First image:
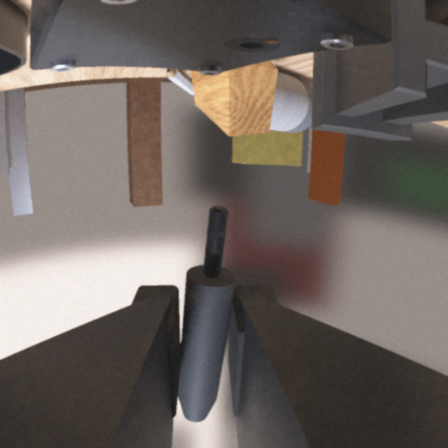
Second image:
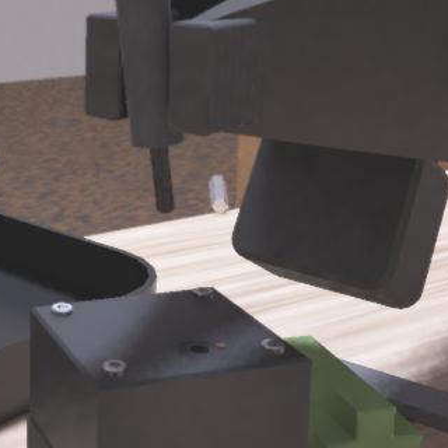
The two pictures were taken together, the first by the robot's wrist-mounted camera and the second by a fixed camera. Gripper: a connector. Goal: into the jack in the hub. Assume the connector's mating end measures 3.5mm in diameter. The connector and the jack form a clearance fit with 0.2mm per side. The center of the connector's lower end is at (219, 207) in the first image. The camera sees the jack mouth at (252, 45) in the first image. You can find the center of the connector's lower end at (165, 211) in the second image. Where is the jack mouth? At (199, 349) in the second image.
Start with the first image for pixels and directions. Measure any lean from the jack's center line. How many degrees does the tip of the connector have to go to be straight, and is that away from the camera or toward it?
5°, away from the camera
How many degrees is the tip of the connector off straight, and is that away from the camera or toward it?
5°, toward the camera
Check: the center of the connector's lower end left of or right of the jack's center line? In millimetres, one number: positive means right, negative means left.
-5.2
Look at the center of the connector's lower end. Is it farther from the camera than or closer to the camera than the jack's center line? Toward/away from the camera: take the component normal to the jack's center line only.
Farther
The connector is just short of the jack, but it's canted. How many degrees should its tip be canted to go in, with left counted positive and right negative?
+6°
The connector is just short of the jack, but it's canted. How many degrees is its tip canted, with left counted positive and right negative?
-6°
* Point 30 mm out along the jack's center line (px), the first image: (248, 220)
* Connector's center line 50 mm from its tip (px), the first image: (196, 403)
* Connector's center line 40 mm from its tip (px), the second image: (143, 6)
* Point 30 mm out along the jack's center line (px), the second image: (204, 203)
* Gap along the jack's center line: 28.8 mm
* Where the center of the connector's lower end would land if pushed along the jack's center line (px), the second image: (162, 352)
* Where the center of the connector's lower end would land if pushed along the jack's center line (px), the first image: (220, 53)
